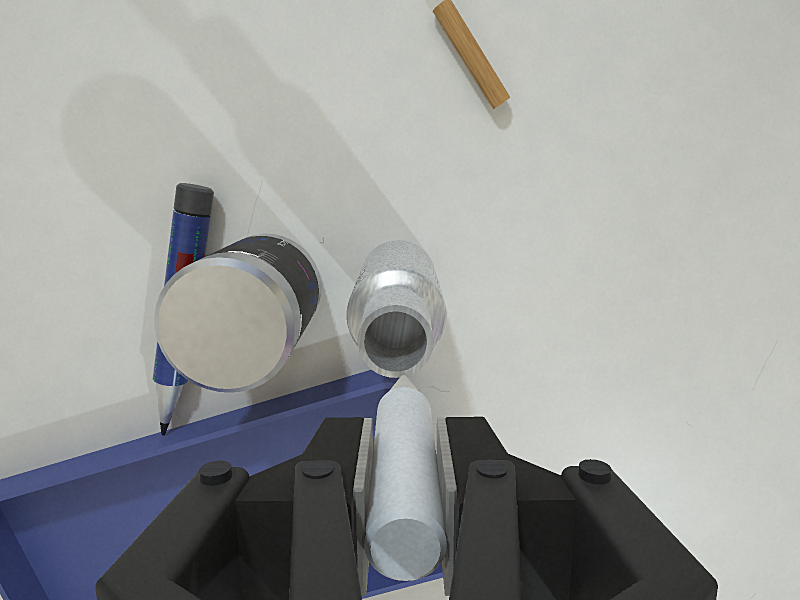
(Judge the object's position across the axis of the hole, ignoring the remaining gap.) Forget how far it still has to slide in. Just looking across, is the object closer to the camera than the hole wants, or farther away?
farther away

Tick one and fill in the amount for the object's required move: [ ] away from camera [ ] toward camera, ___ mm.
Toward camera, 10 mm

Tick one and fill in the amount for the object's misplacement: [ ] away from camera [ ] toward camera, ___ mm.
Away from camera, 10 mm

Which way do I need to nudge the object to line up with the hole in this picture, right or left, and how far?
Left, 2 mm

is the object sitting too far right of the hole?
yes
